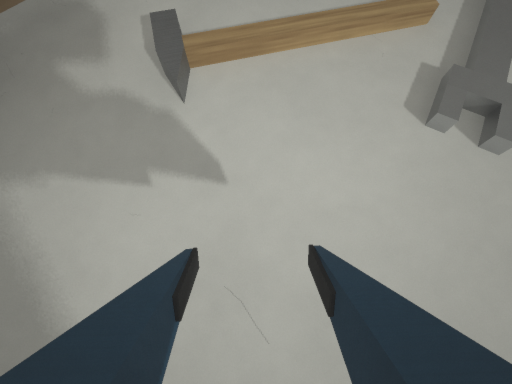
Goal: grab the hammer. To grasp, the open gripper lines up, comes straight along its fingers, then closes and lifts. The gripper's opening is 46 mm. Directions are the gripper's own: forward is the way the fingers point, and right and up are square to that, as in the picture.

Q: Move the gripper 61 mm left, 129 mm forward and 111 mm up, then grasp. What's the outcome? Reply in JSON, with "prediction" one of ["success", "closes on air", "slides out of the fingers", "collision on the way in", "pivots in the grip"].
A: {"prediction": "success"}

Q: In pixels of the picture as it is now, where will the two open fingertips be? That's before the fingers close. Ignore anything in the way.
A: (140, 45) and (199, 44)
